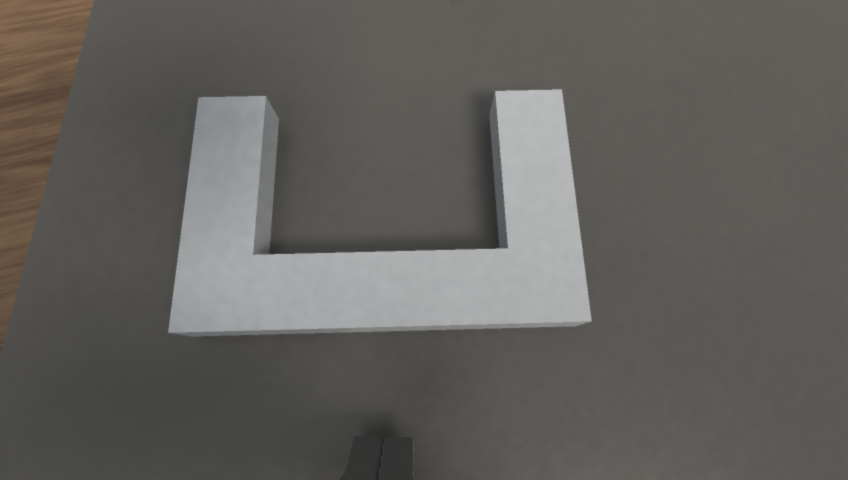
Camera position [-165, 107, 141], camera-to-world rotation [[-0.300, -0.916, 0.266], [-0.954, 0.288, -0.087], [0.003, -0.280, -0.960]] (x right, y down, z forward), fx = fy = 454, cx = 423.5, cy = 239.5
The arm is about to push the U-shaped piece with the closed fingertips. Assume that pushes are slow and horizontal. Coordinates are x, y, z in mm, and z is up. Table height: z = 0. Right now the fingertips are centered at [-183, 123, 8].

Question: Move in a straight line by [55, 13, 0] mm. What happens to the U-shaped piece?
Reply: It slides, and turns clockwise by about 15° (seen from above).

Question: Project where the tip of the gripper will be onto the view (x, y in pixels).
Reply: [288, 280]

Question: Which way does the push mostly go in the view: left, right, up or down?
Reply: up

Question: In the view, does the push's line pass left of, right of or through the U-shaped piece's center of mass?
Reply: Left of it
